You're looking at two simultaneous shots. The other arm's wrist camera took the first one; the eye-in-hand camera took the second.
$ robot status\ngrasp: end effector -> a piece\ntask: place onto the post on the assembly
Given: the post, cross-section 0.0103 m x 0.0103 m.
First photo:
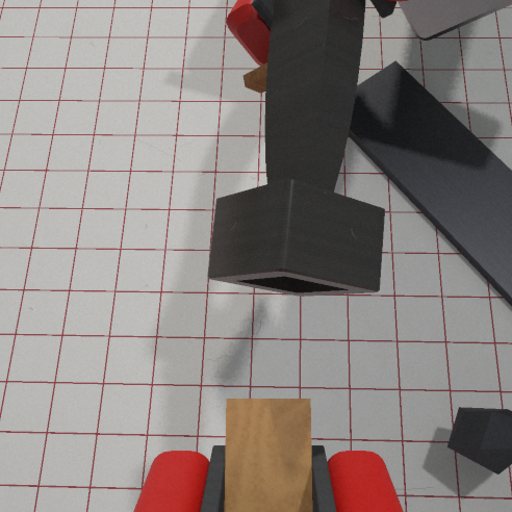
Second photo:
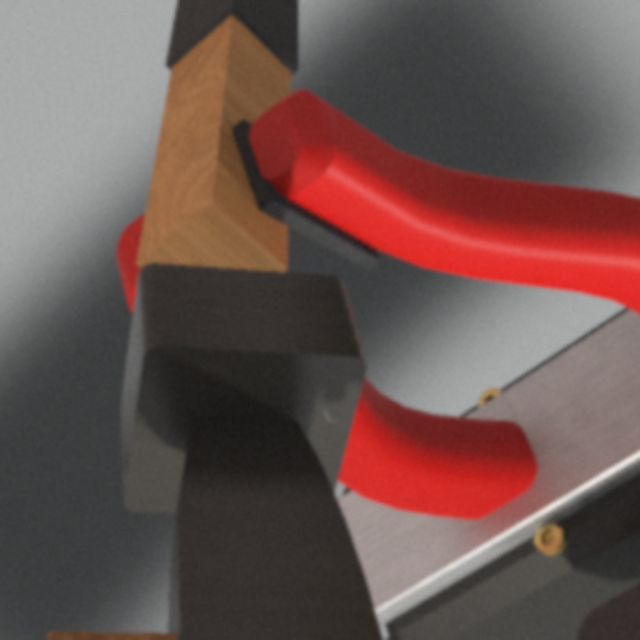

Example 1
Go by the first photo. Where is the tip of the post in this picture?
(268, 400)
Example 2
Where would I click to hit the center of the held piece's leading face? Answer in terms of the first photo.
(291, 285)
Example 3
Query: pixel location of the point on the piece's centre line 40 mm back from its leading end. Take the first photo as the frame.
(316, 15)
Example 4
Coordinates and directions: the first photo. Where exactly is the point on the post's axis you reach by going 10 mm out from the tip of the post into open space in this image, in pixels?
(268, 324)
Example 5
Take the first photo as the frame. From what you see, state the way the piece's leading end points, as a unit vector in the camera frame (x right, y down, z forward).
[-0.10, 0.98, -0.18]
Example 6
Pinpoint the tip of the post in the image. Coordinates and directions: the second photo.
(211, 266)
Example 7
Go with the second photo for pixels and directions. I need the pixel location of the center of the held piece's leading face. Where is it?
(229, 349)
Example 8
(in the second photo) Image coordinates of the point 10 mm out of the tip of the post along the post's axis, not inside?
(205, 330)
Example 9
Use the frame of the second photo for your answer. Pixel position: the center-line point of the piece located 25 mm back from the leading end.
(260, 564)
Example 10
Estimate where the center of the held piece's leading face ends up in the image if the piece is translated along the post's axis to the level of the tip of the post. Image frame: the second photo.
(237, 250)
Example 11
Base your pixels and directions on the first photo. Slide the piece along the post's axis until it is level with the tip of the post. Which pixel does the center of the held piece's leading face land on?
(292, 400)
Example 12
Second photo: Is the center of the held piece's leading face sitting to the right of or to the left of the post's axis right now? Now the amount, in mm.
Right, 2.3 mm
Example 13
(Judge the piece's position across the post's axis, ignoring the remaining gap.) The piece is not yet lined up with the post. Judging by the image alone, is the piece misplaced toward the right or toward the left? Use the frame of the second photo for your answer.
Toward the right
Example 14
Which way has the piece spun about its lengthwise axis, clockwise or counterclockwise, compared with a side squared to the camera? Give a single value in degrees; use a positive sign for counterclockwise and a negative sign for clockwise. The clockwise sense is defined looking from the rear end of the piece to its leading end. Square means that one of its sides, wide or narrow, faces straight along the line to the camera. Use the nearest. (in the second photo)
-15
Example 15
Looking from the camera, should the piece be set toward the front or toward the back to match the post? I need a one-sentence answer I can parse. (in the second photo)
It should be set toward the back.
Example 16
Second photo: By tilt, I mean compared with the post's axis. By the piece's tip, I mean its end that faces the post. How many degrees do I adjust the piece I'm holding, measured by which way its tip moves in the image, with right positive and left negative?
8°
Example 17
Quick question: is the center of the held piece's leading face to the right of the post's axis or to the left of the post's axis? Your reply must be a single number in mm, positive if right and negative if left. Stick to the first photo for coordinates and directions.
3.2
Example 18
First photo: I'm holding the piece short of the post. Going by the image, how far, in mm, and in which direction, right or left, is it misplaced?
3.2 mm, right
